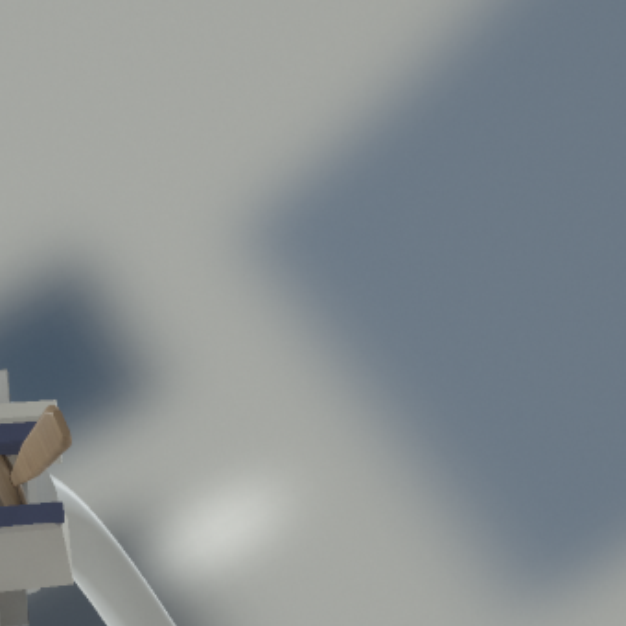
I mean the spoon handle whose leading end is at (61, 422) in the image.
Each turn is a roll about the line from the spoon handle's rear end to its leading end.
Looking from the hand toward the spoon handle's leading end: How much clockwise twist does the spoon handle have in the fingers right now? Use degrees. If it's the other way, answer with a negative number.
+18

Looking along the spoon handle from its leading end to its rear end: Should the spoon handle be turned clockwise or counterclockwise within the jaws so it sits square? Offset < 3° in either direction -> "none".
Clockwise

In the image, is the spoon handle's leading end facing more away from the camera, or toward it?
Toward
